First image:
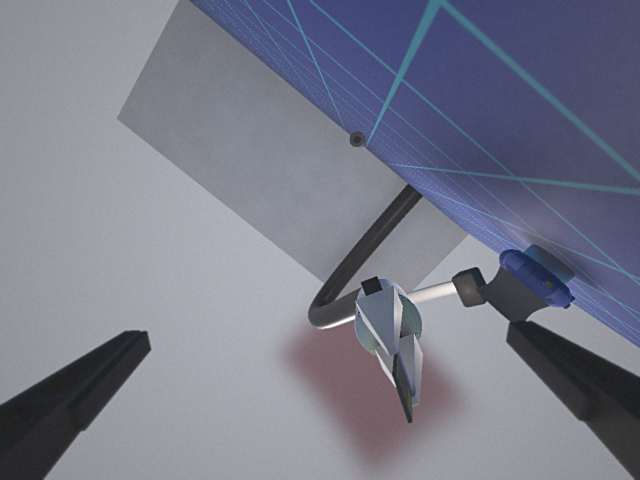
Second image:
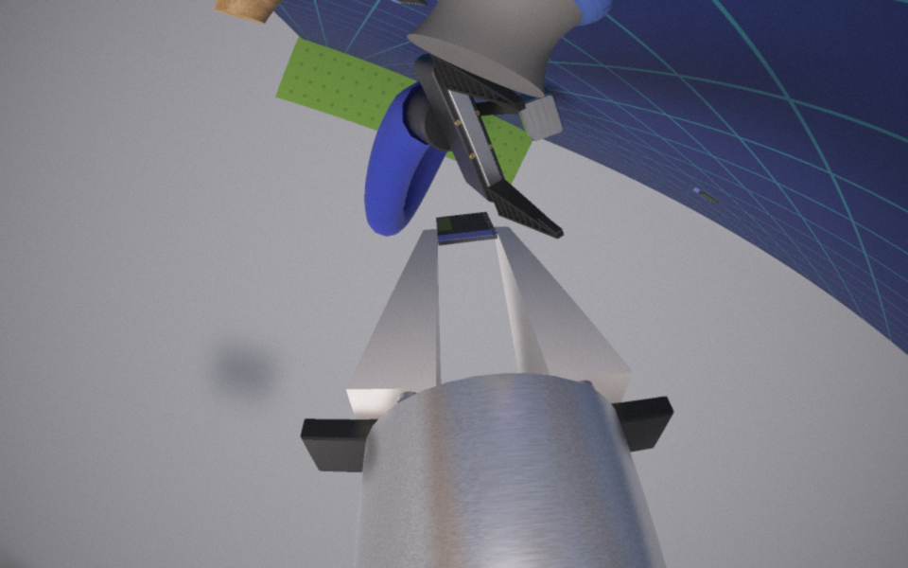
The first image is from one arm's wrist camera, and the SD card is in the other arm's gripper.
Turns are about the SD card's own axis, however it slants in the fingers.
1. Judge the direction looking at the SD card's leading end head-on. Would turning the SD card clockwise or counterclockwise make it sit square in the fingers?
counterclockwise
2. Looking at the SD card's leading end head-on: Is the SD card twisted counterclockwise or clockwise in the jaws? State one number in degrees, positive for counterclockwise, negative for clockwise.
-4.0
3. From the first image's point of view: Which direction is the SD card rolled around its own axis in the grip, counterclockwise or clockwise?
clockwise
